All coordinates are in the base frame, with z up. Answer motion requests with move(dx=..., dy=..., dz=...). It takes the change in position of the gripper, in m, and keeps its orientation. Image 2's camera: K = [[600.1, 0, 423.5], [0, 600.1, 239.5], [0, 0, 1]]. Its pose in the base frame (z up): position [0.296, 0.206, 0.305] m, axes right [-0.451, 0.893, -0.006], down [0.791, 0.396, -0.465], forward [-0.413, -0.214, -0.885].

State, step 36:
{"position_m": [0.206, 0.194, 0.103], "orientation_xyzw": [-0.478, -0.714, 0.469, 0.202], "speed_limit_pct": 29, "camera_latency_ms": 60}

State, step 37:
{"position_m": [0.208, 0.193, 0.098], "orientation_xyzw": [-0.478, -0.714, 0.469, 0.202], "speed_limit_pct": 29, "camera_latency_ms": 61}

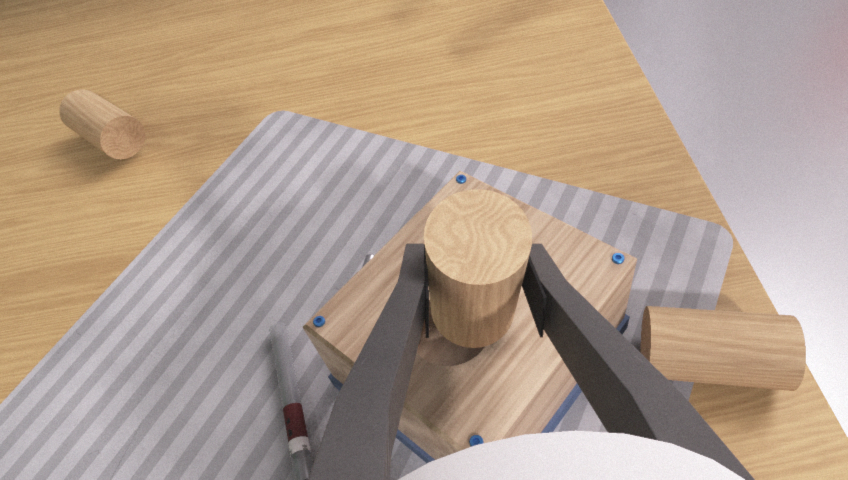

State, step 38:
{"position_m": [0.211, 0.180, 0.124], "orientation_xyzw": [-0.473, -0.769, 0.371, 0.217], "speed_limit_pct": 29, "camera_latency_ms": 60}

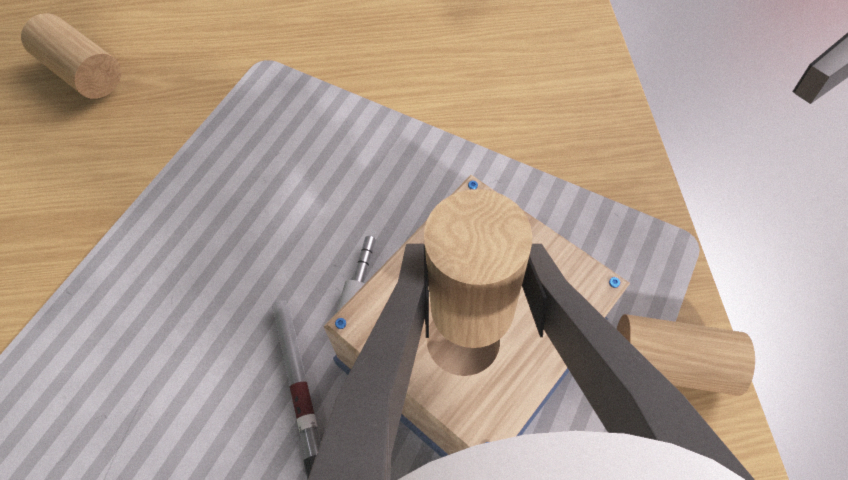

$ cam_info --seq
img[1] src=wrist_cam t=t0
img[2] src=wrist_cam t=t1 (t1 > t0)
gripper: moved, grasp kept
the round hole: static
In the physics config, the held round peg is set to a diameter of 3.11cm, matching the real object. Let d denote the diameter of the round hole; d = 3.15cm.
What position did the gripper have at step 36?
[0.206, 0.194, 0.103]

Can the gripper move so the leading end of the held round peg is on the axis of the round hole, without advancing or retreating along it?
move(dx=0.001, dy=-0.001, dz=0.000)

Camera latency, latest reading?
60 ms
